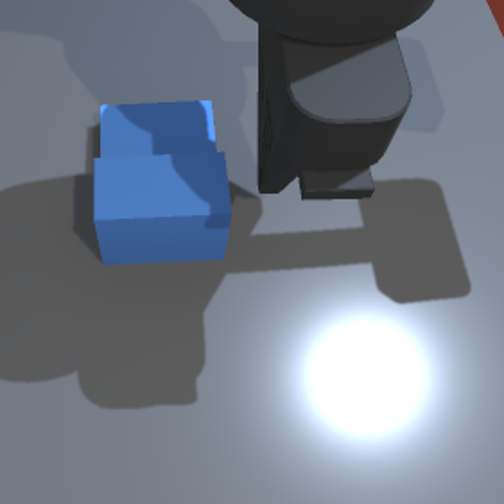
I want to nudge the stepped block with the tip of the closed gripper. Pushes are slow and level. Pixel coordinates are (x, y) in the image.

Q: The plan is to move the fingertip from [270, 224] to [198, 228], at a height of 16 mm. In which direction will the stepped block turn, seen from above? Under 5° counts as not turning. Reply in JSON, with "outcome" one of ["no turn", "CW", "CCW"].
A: {"outcome": "CW"}
